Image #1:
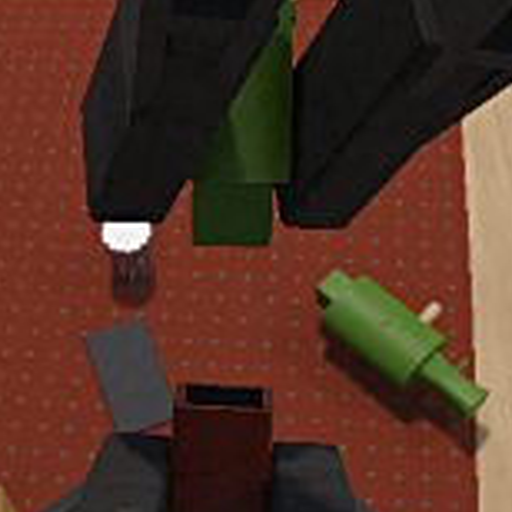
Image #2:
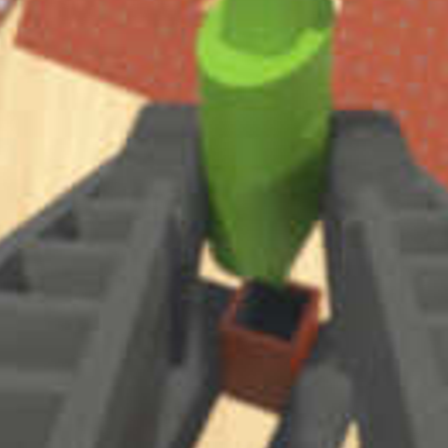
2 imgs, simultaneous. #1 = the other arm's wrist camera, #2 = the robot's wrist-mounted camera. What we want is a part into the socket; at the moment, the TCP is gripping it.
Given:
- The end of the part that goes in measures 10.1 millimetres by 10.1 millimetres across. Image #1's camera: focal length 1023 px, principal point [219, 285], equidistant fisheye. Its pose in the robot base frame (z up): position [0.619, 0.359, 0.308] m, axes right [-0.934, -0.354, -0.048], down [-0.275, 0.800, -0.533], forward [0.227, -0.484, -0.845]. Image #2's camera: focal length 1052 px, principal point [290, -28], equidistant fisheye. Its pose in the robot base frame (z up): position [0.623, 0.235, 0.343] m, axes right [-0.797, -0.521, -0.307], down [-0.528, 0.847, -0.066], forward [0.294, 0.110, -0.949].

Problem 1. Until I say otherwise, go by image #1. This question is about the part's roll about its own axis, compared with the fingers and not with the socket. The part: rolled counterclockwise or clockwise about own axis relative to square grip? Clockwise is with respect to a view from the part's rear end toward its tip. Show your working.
Across its tip, its midline runs from [196, 243] to [268, 245]
Square in the fingers, that would run from [198, 244] to [266, 244]
So it's rolled about 23° clockwise
Final answer: clockwise

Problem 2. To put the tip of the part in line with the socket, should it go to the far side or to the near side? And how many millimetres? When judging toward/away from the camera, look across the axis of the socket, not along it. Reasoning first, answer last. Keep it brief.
Image #1: tip at [232, 244], socket at [224, 396]
Image #2: tip at [265, 252], socket at [272, 308]
Let g be the gap along the axis, d the offset away from image #1's camera, and s the offset to the right in image #1
s ≈ 0.0 mm
In image #1 it looks 20.1 mm out along the axis: 0.97 g + 0.25 d = 20.1
In image #2 it looks 8.3 mm out along the axis: 0.53 g + 0.8 d - 0.28 s = 8.3
Solving: g = 21.8 mm, d = -4.0 mm
Final answer: far side, 4.0 mm

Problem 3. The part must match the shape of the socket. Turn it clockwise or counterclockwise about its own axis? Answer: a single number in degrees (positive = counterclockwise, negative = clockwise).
4

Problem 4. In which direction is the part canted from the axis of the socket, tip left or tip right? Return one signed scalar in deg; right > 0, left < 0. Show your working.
Tip at [232, 244]
10 mm back along its center line: [234, 168]
If it were straight, that would be at [236, 168]
The difference has a component of 2.1 px left
At about 7.6 px/mm, that's 2.1 / 7.6 = 0.3 mm
Its rear end leans asin(0.3 / 10) = 2° that way, so its tip points right
Final answer: 2
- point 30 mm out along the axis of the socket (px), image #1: [235, 180]
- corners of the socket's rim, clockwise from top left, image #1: [187, 384], [261, 388], [263, 408], [183, 404]
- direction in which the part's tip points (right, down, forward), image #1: [-0.03, 0.99, 0.11]
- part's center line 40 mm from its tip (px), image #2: [267, 49]
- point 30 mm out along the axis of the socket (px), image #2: [276, 198]
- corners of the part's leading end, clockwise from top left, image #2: [250, 219], [308, 240], [281, 287], [222, 264]
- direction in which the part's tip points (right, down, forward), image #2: [-0.02, 0.80, 0.61]
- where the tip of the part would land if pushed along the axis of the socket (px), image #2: [263, 327]
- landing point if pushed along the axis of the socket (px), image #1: [223, 403]
